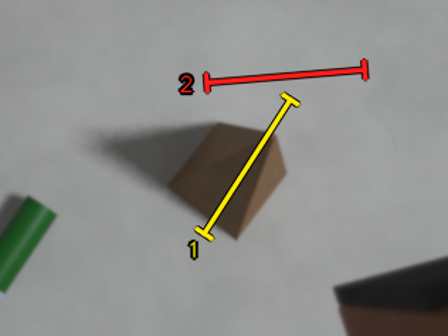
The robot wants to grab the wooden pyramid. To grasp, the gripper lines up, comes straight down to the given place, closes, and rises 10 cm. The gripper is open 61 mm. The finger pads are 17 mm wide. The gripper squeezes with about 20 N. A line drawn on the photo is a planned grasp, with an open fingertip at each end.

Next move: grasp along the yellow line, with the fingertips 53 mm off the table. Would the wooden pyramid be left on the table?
No.
